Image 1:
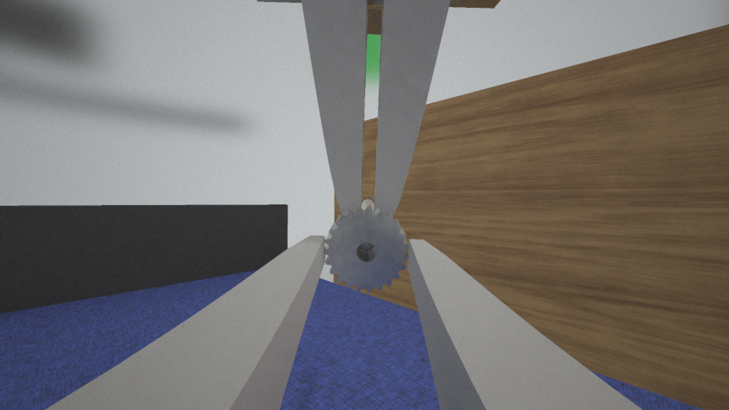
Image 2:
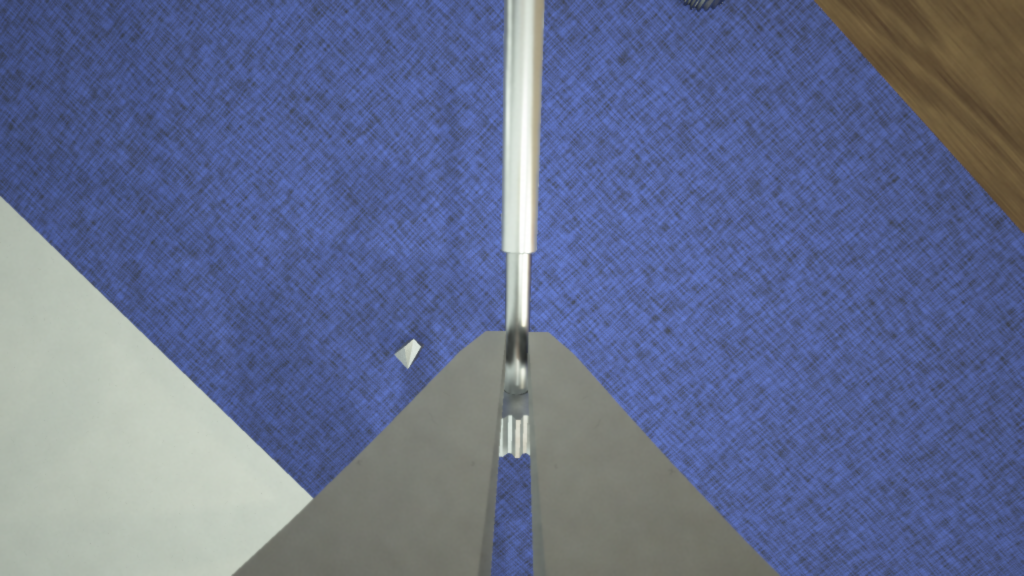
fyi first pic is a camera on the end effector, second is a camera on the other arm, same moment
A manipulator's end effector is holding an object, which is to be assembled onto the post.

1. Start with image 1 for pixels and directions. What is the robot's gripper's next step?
It's lined up and straight, so guide it straight on.
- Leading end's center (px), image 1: (366, 243)
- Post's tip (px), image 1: (366, 243)
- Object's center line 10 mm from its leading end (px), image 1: (366, 249)
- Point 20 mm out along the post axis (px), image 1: (365, 256)
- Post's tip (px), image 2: (516, 388)
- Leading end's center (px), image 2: (516, 388)
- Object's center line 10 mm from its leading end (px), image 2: (516, 413)
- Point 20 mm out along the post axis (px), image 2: (515, 435)
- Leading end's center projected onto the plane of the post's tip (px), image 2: (516, 388)
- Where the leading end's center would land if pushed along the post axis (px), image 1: (366, 243)
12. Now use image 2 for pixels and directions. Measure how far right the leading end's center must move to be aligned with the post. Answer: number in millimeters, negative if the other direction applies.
-0.2
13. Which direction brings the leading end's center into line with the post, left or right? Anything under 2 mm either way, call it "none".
none
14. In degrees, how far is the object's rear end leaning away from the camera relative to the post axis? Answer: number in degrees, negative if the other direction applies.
0
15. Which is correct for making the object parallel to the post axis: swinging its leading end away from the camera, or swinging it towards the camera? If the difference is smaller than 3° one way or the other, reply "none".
none
